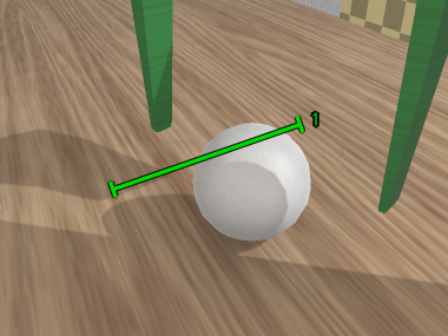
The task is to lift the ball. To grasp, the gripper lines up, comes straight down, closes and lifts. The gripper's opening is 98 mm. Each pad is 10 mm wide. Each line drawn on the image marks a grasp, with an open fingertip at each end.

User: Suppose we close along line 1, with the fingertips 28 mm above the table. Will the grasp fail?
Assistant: Yes.
